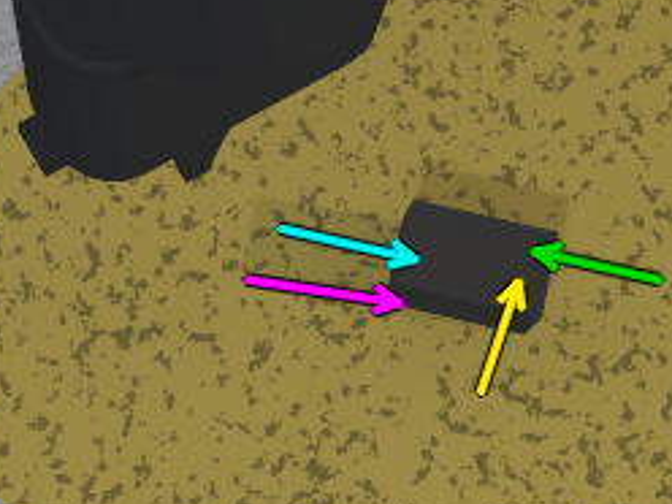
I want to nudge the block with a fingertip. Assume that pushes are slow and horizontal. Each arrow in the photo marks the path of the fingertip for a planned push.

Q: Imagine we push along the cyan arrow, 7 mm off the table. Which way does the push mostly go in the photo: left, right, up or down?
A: right

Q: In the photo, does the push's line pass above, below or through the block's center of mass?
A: Through it

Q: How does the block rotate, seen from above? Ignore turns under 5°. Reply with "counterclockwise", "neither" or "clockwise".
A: neither
